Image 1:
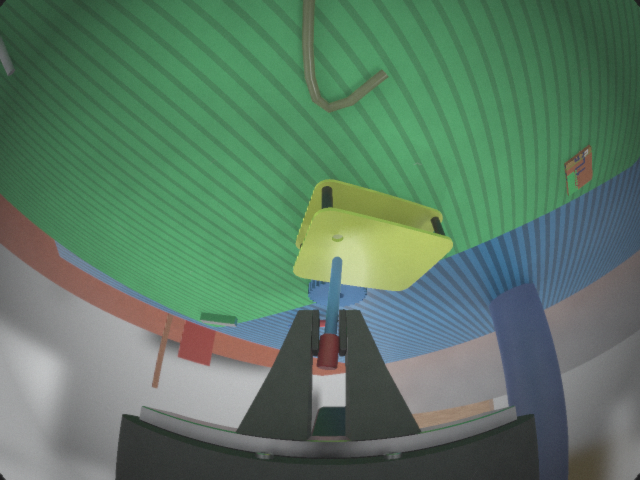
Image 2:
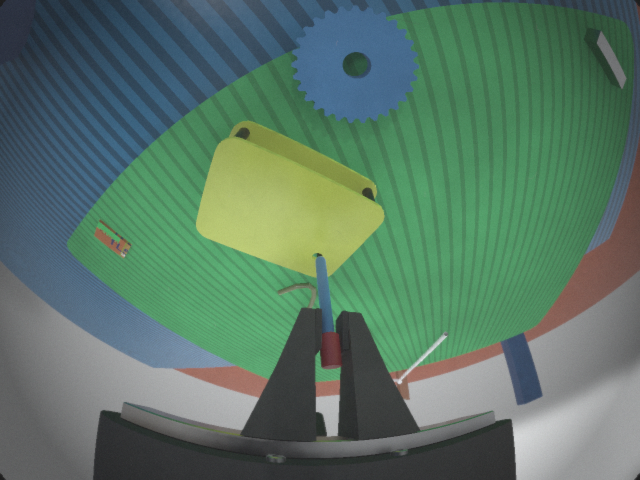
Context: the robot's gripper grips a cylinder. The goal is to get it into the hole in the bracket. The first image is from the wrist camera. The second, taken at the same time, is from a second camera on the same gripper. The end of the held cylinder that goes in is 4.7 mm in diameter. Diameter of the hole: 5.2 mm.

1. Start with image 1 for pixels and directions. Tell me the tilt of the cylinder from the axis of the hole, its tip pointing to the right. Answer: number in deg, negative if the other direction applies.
5
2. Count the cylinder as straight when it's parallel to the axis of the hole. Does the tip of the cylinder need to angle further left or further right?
Further left
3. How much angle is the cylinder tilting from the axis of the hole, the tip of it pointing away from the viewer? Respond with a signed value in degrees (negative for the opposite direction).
2
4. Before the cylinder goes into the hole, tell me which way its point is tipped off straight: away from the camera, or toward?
Away
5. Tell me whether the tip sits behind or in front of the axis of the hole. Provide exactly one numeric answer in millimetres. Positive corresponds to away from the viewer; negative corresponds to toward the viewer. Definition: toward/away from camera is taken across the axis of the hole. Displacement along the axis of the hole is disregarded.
6.4
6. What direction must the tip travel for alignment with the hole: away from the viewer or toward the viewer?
toward
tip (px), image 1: (337, 257)
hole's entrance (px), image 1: (337, 238)
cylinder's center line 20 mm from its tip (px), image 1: (333, 297)
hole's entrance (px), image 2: (317, 256)
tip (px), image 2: (320, 257)
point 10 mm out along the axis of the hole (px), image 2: (317, 273)
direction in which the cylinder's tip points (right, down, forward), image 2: [-0.08, -0.74, 0.67]
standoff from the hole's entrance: 5.9 mm
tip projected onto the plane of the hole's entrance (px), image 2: (320, 247)
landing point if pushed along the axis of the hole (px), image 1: (337, 247)
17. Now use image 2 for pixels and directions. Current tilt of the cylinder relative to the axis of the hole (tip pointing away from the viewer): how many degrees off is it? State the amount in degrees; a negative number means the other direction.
-2
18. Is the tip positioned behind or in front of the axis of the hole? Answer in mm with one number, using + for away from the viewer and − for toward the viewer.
-6.3
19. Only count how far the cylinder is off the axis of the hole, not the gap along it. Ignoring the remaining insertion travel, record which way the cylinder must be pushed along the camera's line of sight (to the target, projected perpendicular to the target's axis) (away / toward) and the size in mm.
Away, 6.3 mm
